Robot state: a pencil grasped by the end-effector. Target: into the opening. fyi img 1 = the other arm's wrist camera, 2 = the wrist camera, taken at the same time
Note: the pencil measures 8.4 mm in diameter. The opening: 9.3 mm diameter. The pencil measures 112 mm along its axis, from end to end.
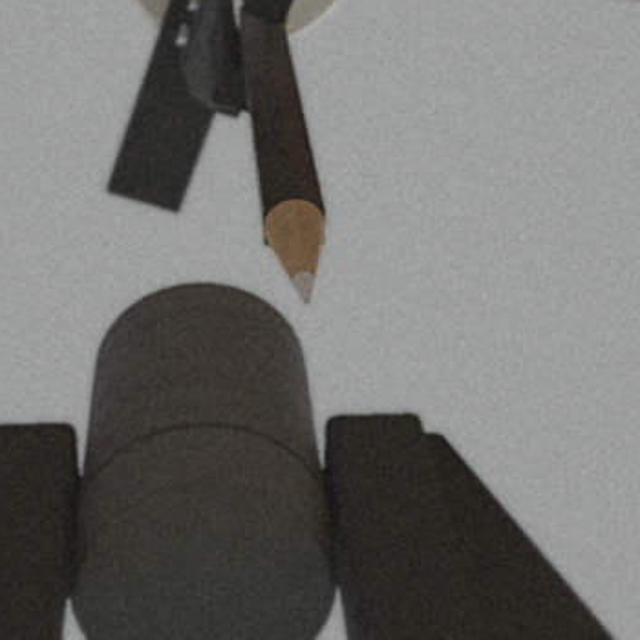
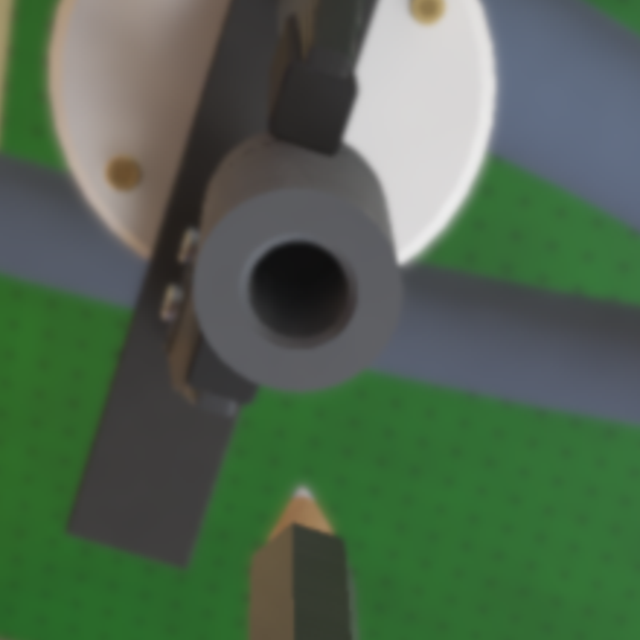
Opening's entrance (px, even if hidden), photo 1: x=200, y=375
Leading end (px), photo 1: x=306, y=301
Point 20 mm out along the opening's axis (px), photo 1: x=199, y=271
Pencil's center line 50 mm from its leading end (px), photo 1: x=278, y=126
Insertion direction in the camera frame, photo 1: [0.07, 0.40, -0.91]
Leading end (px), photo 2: x=302, y=491
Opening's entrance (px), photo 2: x=298, y=292
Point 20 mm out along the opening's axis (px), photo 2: x=299, y=356
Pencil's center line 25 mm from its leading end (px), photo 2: x=304, y=608
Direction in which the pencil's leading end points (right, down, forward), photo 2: [-0.10, -0.40, 0.91]
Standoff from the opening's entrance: 20.2 mm
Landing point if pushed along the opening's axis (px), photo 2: x=300, y=416
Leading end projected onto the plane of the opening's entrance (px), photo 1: x=324, y=408
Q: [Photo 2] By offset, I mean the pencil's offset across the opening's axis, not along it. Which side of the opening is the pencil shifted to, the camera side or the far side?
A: The far side, 11.9 mm.
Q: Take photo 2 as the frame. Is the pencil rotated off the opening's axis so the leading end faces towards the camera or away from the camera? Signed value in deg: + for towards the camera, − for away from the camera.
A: 0
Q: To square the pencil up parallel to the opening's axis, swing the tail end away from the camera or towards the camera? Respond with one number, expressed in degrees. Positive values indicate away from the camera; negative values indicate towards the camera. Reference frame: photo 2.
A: 0
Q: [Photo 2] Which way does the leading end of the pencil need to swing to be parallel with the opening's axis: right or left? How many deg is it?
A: 0 deg
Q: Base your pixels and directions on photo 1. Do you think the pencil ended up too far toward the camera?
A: No
